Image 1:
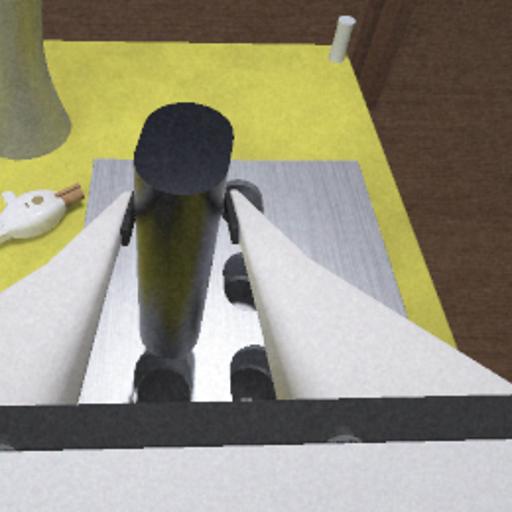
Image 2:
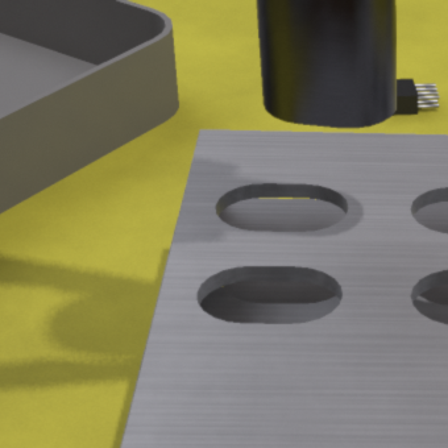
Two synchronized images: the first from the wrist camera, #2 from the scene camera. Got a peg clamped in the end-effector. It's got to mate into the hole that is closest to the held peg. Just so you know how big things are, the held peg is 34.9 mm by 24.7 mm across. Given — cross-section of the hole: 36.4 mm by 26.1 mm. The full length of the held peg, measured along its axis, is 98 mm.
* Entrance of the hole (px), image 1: (162, 383)
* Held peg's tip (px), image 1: (172, 318)
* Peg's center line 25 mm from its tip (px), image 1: (174, 287)
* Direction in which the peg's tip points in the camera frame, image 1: [-0.07, 0.62, 0.78]
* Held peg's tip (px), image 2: (330, 103)
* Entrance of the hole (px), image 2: (282, 207)
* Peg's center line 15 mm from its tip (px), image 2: (328, 51)
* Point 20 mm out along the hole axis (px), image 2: (279, 142)
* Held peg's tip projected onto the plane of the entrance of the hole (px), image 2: (332, 215)
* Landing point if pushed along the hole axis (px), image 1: (172, 353)
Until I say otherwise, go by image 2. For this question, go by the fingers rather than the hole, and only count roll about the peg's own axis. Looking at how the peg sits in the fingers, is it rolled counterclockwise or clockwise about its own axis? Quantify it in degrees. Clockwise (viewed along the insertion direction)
Clockwise, 10°
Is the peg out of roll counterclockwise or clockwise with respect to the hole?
Clockwise
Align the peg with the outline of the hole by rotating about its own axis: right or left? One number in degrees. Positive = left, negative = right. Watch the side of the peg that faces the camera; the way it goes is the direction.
-10
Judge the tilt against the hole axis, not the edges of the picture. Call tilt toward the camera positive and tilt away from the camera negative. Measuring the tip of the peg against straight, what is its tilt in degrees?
-2°
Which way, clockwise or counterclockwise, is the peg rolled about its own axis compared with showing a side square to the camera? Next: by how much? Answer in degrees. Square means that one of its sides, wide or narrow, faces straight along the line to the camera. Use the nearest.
Clockwise, 14°
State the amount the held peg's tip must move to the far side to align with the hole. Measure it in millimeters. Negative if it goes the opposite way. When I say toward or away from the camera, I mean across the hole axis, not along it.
5.3
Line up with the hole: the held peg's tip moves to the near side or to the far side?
Far side
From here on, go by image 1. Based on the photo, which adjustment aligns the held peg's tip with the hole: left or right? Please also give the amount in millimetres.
Left, 4.8 mm
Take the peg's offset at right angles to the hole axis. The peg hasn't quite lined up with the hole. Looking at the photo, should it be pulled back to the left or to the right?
It should be pulled back to the left.
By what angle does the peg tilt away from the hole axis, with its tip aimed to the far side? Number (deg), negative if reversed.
1
